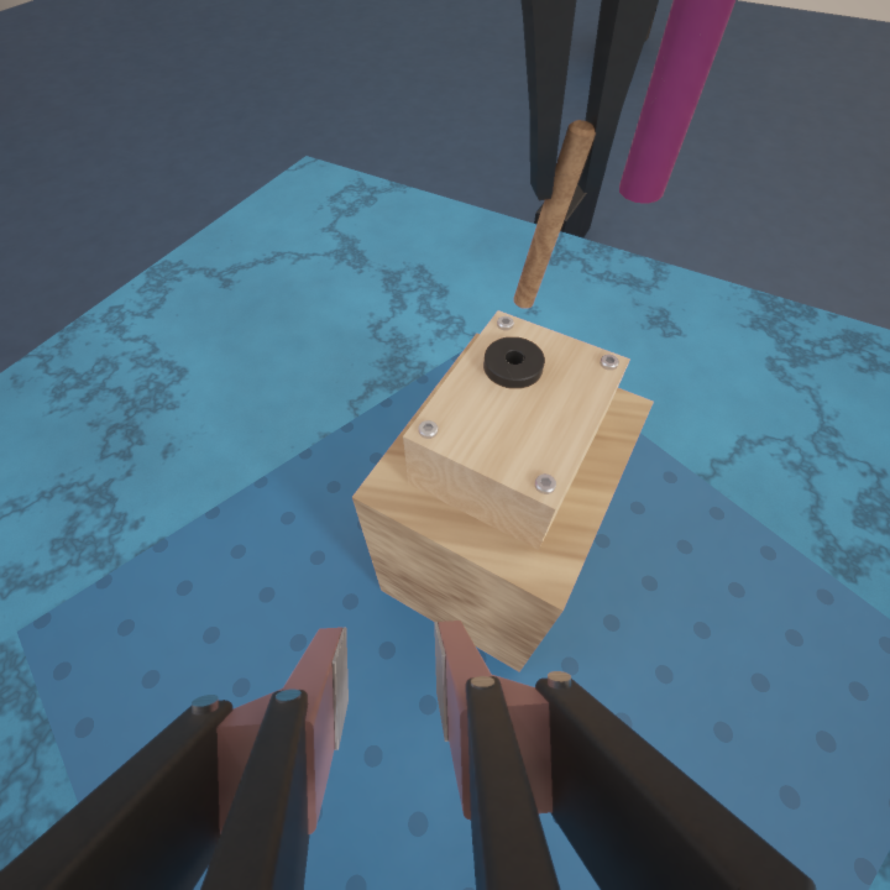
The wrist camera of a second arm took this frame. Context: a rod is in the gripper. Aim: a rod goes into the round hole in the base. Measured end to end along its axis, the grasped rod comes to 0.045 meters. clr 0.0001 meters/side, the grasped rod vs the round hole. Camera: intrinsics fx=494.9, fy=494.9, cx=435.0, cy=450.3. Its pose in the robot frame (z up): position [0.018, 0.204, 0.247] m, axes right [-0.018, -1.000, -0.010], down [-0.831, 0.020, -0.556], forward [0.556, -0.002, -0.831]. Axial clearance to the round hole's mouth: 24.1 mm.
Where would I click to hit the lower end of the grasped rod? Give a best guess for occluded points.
[522, 303]
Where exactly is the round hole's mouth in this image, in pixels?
[514, 357]
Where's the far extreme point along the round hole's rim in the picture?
[515, 350]
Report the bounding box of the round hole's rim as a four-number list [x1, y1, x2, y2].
[505, 350, 524, 363]
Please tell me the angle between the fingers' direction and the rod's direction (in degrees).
12°
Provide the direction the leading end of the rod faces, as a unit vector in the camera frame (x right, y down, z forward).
[-0.12, 0.54, 0.83]
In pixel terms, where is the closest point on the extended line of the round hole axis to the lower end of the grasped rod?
[525, 295]
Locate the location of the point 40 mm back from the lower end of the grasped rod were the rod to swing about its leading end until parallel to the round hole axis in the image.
[548, 150]
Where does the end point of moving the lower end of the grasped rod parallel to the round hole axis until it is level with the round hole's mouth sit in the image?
[512, 364]
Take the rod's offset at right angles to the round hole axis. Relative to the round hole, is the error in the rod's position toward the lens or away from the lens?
Toward the lens
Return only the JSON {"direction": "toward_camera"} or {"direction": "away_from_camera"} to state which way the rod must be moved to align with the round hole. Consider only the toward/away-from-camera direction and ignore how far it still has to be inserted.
{"direction": "away_from_camera"}
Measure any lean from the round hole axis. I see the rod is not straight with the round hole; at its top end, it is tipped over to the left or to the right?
It is tipped to the right.
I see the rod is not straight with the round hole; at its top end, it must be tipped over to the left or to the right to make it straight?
It must be tipped to the left.
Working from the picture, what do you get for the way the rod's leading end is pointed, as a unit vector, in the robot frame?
[0.02, 0.13, -0.99]
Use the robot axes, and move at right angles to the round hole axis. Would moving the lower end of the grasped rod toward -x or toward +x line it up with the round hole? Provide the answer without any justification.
+x
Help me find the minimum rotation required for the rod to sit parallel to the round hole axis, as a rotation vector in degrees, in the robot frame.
[-8, 1, 0]
